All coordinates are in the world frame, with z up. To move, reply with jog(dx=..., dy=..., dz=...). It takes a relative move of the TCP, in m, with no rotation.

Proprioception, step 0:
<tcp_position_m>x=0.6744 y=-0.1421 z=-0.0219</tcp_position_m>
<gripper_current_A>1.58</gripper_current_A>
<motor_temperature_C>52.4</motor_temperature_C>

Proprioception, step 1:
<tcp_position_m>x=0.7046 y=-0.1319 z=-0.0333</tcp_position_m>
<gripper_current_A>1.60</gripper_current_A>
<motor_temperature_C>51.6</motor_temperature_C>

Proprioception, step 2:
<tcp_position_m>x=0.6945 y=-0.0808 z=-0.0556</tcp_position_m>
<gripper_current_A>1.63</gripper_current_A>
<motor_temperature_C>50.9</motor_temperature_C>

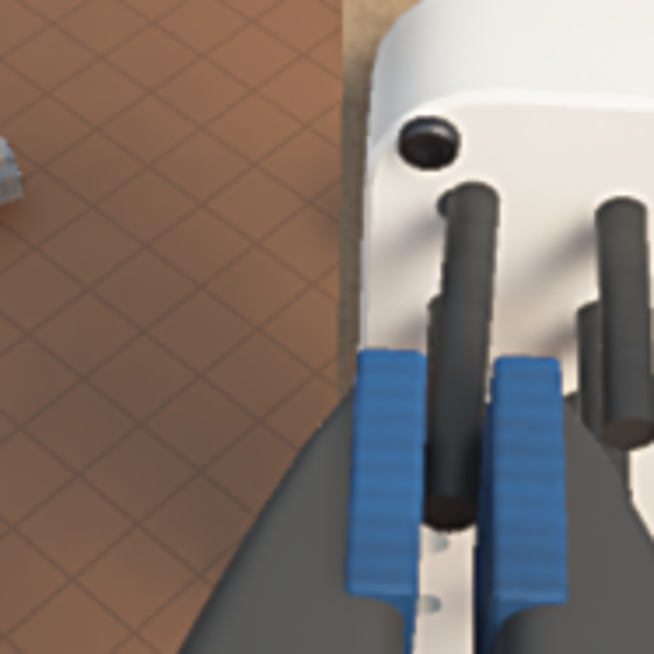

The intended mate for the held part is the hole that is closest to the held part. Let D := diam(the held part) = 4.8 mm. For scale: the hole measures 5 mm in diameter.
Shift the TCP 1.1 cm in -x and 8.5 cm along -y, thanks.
jog(dx=-0.0110, dy=-0.0850, dz=0.0000)
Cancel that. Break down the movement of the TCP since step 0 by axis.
x=0.0201 y=0.0613 z=-0.0337
